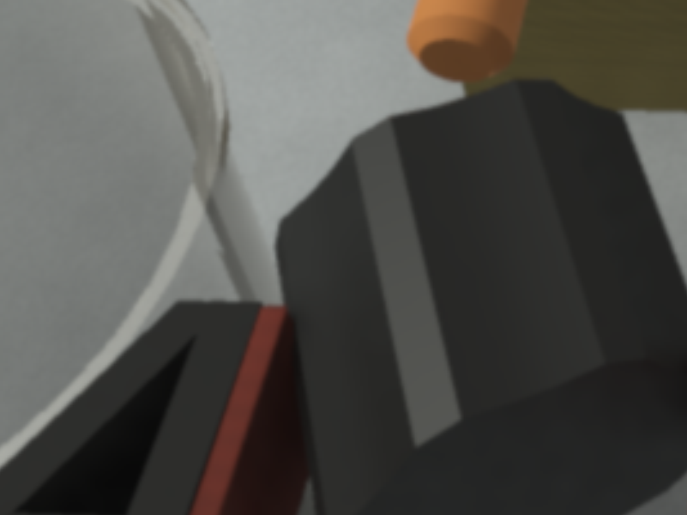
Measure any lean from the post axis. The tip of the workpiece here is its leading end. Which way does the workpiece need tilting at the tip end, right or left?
Right

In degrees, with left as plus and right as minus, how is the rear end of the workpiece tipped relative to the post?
-25°

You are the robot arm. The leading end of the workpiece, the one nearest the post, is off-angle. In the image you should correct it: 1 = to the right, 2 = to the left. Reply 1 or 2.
1

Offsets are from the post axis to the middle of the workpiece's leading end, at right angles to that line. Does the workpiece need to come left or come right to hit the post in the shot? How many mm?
Left, 2.2 mm
